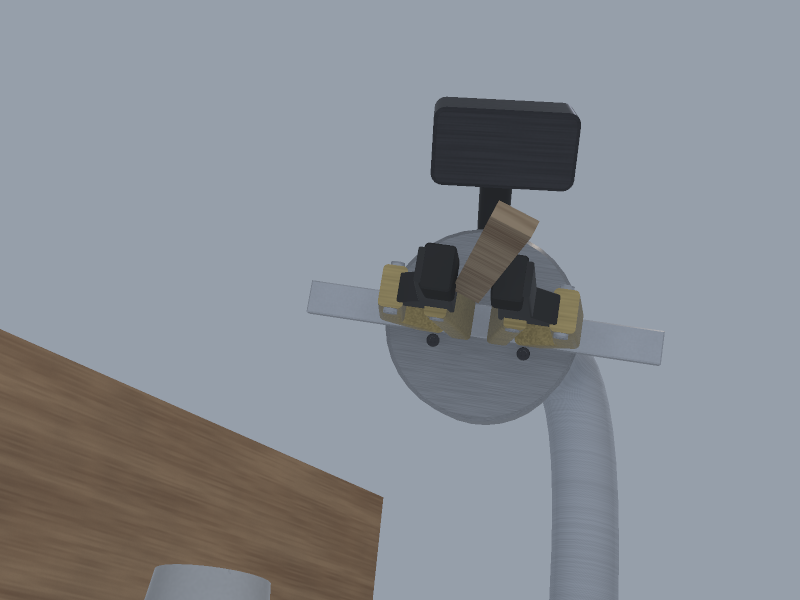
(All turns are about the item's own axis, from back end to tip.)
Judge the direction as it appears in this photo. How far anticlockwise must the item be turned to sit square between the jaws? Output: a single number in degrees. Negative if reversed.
18.5

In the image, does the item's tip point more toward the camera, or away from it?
toward
